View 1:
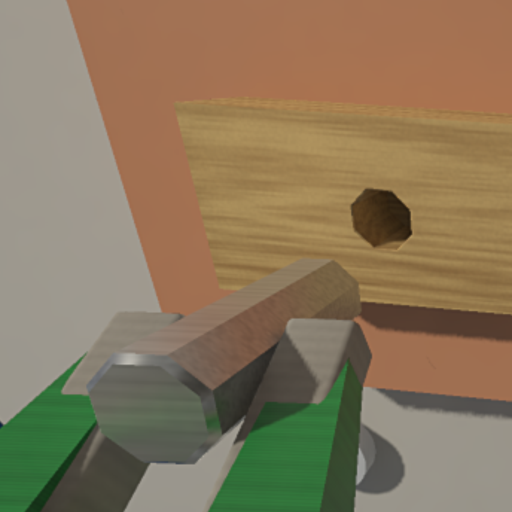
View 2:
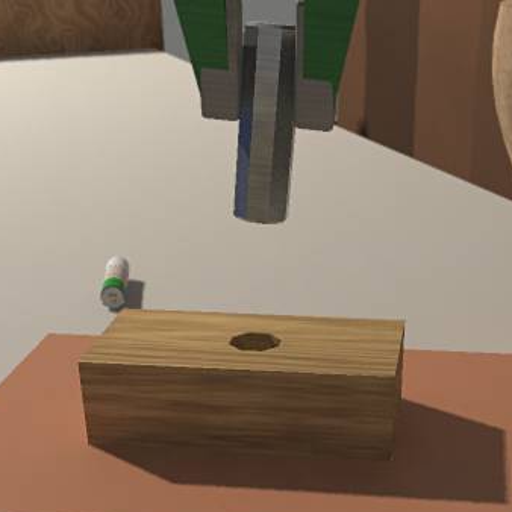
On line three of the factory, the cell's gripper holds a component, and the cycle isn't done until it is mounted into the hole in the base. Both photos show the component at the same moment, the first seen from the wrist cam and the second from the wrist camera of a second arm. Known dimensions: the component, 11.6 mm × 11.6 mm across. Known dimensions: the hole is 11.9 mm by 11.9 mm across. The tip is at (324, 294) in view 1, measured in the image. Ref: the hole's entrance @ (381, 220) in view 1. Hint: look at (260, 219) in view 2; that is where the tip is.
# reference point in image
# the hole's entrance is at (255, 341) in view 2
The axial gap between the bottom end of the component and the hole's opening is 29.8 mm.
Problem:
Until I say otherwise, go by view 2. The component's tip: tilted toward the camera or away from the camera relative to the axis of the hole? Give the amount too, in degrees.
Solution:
4.1° toward
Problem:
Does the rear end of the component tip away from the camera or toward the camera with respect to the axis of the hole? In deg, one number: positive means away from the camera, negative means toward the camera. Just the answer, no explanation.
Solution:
+4.1
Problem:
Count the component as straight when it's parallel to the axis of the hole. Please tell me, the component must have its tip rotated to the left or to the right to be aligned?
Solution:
To the right.
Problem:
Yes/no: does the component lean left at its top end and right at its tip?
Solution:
no
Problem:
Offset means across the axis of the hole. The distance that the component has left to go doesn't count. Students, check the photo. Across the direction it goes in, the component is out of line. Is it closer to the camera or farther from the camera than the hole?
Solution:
Closer
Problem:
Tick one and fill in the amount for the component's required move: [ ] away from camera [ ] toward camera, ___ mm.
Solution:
Away from camera, 4.4 mm
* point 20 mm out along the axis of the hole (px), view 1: (334, 250)
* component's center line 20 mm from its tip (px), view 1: (256, 341)
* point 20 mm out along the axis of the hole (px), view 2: (253, 257)
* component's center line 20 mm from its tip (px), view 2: (267, 122)
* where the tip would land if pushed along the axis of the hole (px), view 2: (264, 347)
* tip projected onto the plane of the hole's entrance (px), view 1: (396, 240)
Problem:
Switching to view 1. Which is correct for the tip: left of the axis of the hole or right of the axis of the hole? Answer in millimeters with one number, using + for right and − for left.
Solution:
+2.5
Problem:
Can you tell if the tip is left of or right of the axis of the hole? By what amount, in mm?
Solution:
2.5 mm right
